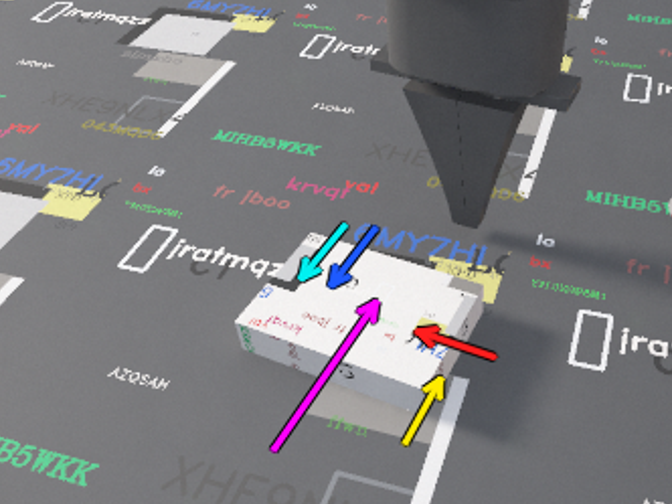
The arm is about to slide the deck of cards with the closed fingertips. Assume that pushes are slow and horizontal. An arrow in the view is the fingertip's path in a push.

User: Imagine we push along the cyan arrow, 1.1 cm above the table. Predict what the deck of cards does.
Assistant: It slides, and turns counterclockwise by about 25° (seen from above).
